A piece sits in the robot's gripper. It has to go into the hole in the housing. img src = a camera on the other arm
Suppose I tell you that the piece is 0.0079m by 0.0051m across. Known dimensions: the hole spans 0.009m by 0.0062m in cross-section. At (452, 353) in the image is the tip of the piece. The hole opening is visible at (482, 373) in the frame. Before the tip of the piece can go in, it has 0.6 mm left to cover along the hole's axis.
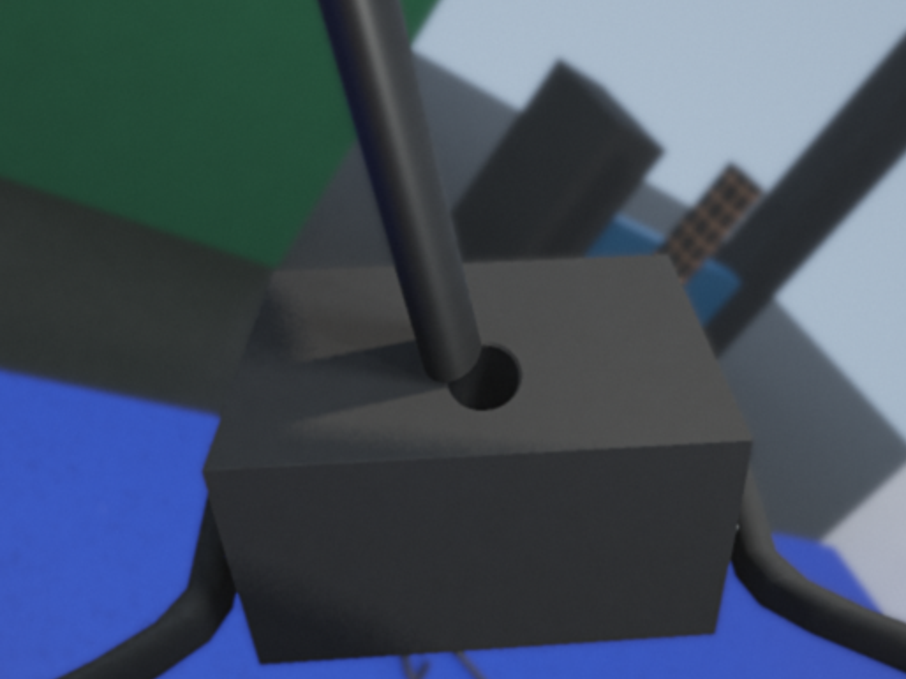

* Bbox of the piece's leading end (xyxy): [423, 326, 481, 382]
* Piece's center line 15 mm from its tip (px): (412, 200)
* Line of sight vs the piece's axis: 54°
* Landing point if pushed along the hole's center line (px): (452, 358)
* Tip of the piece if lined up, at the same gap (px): (482, 368)

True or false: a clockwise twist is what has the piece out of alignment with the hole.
True

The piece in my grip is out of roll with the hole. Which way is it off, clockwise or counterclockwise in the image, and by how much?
Clockwise, by 8°.

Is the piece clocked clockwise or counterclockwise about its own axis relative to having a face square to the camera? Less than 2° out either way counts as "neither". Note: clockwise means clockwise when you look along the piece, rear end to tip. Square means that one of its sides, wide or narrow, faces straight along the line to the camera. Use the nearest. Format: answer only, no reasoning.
Clockwise

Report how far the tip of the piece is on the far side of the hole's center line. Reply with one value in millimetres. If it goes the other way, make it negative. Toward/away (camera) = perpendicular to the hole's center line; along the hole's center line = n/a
2

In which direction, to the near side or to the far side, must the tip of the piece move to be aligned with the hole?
Near side

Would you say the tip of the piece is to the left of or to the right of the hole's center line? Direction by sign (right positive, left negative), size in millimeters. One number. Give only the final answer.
-3

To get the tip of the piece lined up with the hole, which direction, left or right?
Right

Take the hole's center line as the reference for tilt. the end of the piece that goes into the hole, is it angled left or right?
right

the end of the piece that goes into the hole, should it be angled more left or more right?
left
